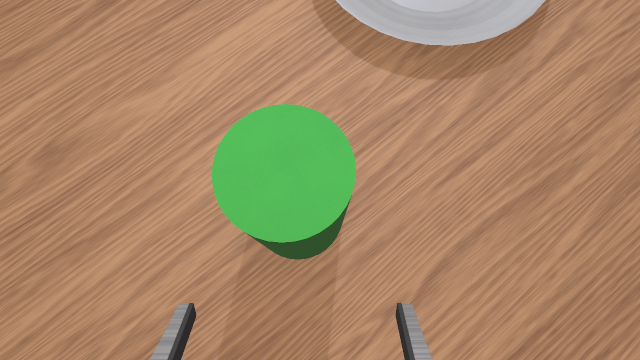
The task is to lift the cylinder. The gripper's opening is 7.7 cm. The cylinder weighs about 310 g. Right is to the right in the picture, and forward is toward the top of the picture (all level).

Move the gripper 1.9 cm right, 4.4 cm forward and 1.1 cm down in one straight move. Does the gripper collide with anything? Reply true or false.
true

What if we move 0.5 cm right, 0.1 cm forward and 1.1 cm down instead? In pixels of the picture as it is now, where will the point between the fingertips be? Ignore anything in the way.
(308, 304)

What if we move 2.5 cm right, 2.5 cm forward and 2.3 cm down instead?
(353, 248)
